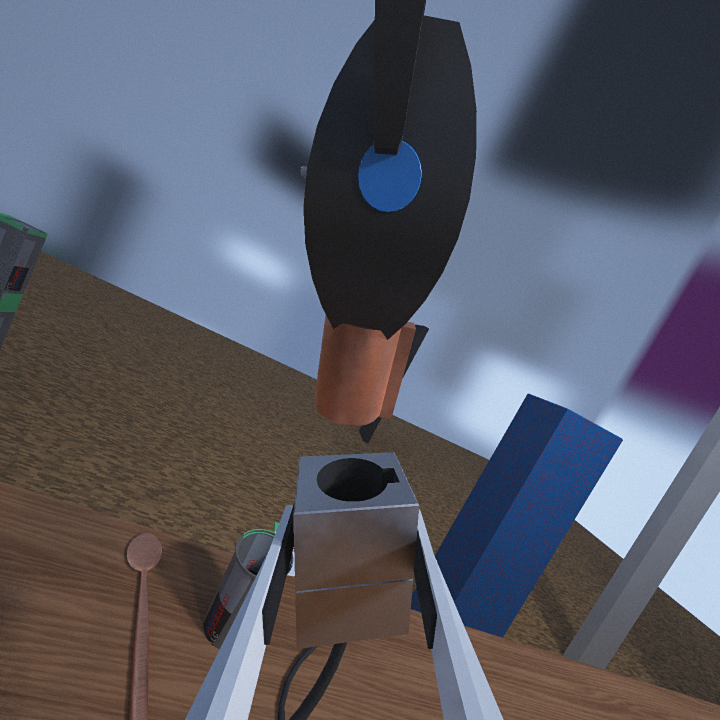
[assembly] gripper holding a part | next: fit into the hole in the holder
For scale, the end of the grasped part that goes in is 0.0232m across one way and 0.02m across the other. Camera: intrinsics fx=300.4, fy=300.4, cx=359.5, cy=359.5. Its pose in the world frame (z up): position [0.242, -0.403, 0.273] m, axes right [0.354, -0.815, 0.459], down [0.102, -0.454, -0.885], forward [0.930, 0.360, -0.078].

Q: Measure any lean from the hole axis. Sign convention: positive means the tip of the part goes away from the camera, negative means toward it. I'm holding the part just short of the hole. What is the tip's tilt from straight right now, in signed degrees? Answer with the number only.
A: 12
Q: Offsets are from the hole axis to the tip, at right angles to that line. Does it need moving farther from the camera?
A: Yes.
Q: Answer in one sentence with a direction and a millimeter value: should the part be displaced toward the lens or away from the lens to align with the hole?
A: It should be displaced 1.5 mm away from the lens.
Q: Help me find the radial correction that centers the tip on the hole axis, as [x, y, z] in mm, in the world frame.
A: [2.1, -0.9, 1.1]
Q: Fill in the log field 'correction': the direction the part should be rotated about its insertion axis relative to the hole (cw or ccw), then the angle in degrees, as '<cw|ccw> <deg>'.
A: ccw 12
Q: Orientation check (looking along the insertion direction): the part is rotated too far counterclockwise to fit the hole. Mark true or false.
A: False
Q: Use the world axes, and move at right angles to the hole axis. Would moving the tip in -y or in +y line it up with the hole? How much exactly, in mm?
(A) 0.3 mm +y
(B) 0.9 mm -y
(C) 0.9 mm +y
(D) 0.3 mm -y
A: B
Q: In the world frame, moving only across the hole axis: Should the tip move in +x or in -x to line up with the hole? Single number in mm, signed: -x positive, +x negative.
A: -2.1
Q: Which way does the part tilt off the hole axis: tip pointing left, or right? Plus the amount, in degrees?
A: left, 8°
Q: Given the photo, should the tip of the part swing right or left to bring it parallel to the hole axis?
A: right
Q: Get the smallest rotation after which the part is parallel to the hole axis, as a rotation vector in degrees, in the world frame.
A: [-12, 6, -6]
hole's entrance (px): (352, 477)
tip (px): (347, 405)
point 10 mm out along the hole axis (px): (353, 449)
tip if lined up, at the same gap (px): (354, 404)
